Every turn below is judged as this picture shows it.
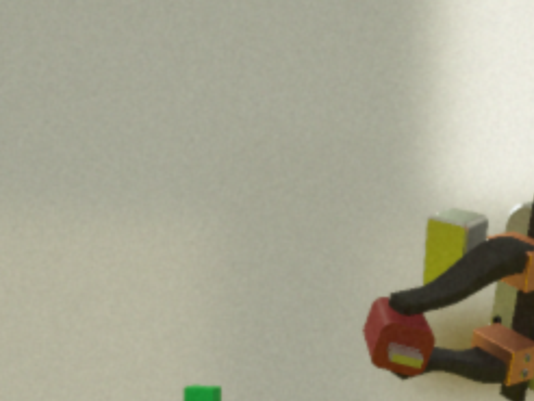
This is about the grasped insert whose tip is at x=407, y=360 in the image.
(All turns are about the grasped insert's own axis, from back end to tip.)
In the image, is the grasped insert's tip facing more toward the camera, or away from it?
Toward

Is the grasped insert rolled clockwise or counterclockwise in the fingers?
Clockwise
